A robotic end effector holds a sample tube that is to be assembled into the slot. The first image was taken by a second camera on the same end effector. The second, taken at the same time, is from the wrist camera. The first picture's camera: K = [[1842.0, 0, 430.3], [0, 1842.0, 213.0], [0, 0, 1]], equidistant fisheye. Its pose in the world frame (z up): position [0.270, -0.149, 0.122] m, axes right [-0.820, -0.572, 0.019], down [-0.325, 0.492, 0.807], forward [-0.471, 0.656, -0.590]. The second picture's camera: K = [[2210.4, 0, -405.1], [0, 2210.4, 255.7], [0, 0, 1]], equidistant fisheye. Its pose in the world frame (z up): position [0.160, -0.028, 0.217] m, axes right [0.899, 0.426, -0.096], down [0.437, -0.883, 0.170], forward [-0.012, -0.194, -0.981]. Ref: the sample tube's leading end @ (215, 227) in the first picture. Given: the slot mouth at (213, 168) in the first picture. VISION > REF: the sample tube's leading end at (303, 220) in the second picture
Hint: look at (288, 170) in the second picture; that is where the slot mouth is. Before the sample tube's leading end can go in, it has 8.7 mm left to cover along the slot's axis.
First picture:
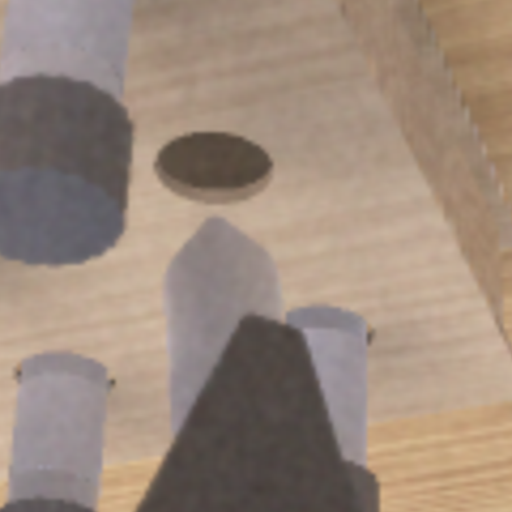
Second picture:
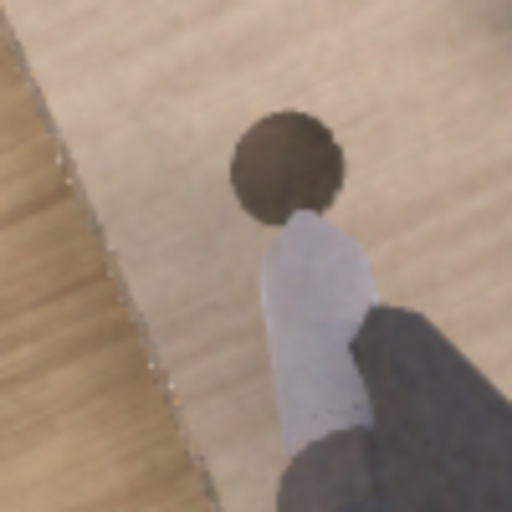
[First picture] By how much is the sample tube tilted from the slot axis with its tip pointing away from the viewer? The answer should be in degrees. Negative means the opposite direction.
+22.6

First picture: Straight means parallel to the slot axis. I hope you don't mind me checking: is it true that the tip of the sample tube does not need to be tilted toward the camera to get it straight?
No

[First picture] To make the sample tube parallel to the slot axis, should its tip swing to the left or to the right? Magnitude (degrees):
Right, 4.9°

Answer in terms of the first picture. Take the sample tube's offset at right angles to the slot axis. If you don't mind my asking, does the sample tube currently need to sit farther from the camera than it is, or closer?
farther

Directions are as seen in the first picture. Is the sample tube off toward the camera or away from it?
toward
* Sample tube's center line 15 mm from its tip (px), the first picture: (226, 328)
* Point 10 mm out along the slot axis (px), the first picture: (208, 260)
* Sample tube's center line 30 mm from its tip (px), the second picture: (345, 430)
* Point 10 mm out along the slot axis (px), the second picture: (312, 185)
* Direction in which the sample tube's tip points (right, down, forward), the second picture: [0.16, -0.54, 0.83]
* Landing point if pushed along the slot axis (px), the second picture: (282, 205)
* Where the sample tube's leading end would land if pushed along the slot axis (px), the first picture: (220, 147)
